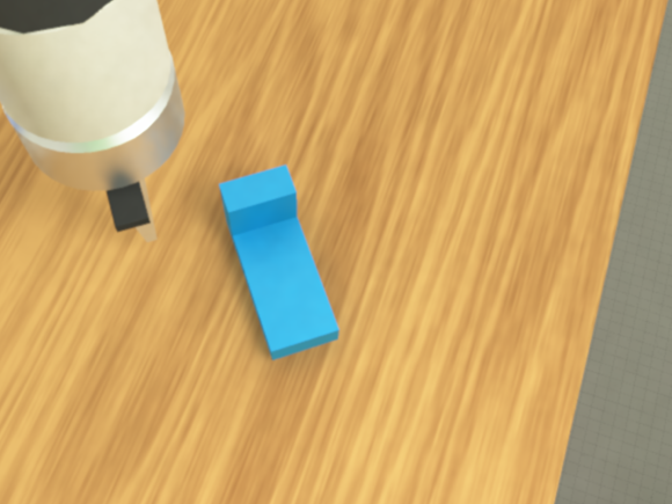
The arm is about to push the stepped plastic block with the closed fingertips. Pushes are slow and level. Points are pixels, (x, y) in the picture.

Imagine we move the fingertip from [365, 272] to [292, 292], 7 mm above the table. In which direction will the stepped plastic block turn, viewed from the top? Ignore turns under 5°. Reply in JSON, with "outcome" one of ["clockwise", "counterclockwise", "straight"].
{"outcome": "clockwise"}
